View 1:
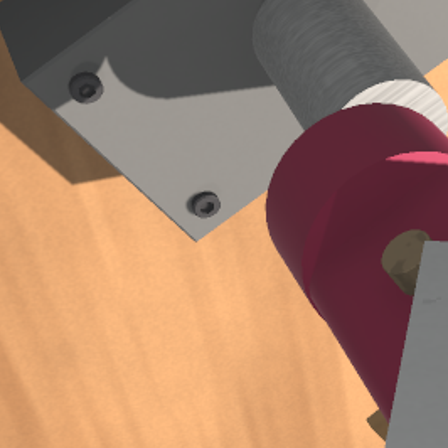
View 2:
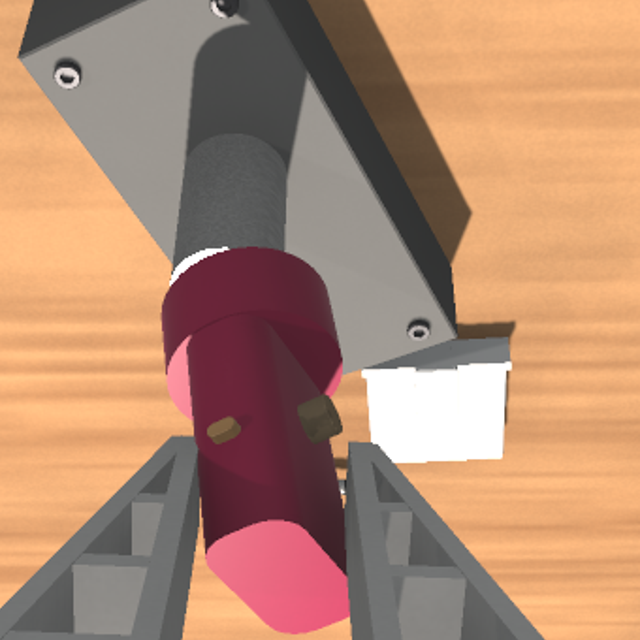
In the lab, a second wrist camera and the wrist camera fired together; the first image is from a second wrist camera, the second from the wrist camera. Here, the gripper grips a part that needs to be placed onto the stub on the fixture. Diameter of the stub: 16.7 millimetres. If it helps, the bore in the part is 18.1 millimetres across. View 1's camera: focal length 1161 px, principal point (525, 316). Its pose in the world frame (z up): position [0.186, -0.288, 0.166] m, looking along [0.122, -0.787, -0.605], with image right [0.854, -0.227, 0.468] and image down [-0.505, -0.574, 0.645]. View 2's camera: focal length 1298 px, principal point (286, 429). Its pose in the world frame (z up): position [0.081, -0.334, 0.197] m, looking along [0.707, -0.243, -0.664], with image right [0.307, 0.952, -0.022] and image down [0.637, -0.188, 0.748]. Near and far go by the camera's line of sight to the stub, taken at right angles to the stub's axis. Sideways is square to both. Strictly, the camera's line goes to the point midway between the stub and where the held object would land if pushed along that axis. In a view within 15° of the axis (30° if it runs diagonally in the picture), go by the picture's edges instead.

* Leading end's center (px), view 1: (363, 195)
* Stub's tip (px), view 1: (388, 138)
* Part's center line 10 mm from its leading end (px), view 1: (397, 238)
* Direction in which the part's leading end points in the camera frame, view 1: [-0.46, -0.54, 0.70]
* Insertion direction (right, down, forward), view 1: [-0.47, -0.64, 0.60]
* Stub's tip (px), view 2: (226, 291)
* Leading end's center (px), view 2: (245, 310)
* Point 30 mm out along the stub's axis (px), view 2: (214, 445)
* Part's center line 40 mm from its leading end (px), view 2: (281, 546)
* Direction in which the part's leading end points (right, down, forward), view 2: [-0.12, -0.74, 0.66]
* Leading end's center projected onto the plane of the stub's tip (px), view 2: (249, 247)
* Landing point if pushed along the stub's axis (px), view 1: (321, 131)

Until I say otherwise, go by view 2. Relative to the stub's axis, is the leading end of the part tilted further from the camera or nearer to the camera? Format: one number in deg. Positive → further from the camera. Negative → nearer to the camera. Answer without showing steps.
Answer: 1.0

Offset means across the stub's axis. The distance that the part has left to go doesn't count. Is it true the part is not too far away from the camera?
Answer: Yes

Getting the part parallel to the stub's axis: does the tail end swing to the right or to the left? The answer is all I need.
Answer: Left

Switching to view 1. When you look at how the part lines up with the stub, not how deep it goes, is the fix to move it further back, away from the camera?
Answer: Yes

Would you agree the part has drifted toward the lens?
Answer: Yes
